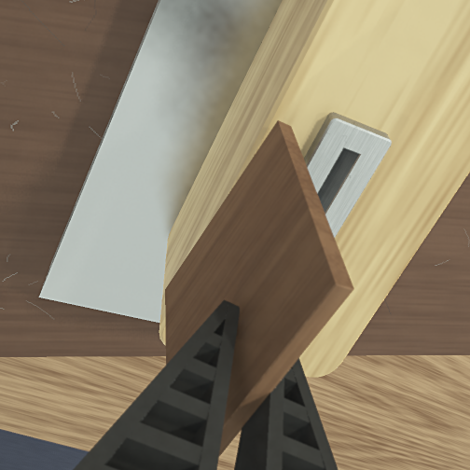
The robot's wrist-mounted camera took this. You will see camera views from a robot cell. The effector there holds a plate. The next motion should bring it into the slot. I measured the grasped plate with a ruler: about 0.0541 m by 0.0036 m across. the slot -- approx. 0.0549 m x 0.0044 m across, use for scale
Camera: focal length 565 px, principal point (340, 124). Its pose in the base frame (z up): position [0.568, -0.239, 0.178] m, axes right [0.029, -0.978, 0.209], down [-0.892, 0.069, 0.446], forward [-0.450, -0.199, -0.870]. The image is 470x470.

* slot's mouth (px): (300, 239)
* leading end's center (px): (224, 211)
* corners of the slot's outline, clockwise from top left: (344, 148), (359, 154), (263, 318), (248, 315)
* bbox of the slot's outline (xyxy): [248, 148, 359, 318]
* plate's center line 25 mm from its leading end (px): (236, 289)
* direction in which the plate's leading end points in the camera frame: [-0.26, -0.49, 0.83]
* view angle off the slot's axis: 39°
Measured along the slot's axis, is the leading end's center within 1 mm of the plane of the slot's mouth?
yes
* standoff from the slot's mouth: 0.8 mm
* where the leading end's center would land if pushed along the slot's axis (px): (224, 209)
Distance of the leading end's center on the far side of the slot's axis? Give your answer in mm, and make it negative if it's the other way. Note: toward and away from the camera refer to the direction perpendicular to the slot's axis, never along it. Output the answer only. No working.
-13.0
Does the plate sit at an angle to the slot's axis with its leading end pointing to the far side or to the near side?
near side
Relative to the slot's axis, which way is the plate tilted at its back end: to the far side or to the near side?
far side
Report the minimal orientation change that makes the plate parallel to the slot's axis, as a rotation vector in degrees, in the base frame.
[-3, 4, 0]
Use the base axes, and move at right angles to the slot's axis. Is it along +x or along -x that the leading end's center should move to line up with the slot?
-x
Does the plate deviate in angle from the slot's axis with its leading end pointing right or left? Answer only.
left
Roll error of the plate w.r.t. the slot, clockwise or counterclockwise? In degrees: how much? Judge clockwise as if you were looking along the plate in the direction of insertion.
6° clockwise
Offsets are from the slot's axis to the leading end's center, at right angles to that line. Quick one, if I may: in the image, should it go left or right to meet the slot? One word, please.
right
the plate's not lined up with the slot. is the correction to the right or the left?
to the right
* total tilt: 5°
